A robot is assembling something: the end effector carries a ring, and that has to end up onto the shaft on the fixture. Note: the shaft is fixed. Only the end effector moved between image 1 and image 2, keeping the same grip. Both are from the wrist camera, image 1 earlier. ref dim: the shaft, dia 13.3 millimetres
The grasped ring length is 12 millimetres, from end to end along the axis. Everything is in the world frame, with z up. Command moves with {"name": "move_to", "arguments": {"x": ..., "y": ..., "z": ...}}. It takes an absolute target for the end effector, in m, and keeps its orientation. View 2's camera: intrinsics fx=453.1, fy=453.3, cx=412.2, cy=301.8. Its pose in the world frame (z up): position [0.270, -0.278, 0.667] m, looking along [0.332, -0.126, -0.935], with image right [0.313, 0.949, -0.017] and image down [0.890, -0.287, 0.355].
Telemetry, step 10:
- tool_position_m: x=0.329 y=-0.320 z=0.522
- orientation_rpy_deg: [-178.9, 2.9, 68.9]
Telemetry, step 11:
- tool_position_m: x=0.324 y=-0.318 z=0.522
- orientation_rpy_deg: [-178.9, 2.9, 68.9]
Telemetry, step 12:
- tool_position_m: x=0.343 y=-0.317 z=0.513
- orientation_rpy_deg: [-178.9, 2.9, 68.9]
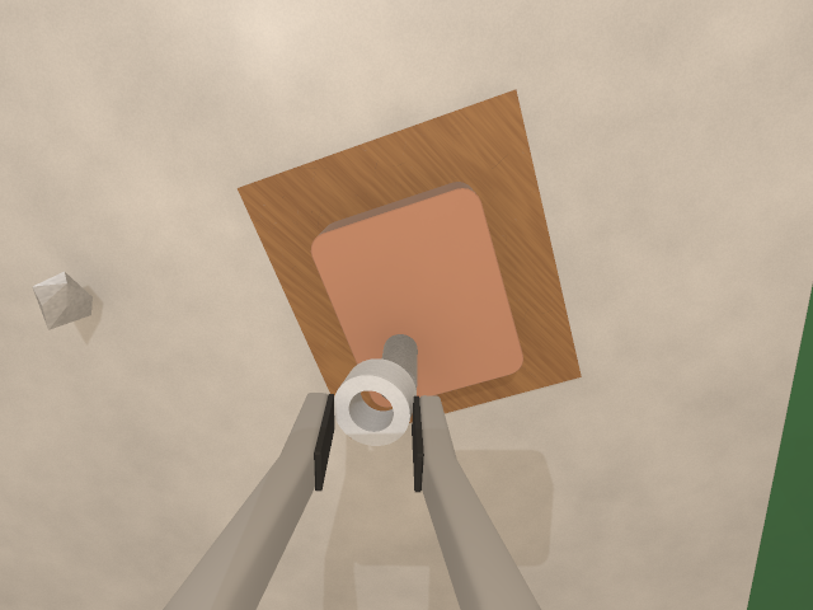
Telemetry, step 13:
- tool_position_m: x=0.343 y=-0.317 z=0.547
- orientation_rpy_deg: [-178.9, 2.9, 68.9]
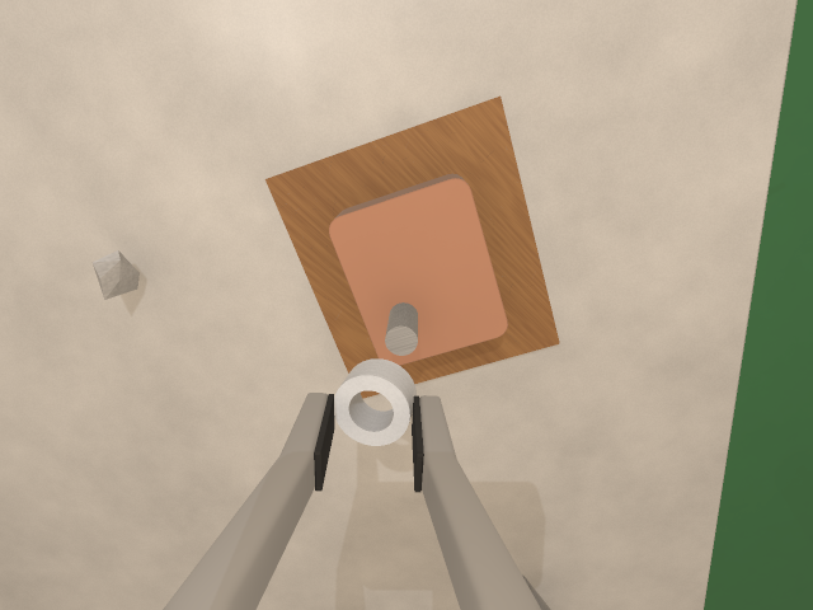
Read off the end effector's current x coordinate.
0.343 m
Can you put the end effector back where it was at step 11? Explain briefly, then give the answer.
Now at x=0.343 y=-0.317 z=0.547
Move by x=-0.019 y=-0.001 z=-0.025
x: 0.343 - 0.019 = 0.324
y: -0.317 - 0.001 = -0.318
z: 0.547 - 0.025 = 0.522
Answer: {"name": "move_to", "arguments": {"x": 0.324, "y": -0.318, "z": 0.522}}
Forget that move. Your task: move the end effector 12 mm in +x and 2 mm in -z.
{"name": "move_to", "arguments": {"x": 0.355, "y": -0.317, "z": 0.545}}
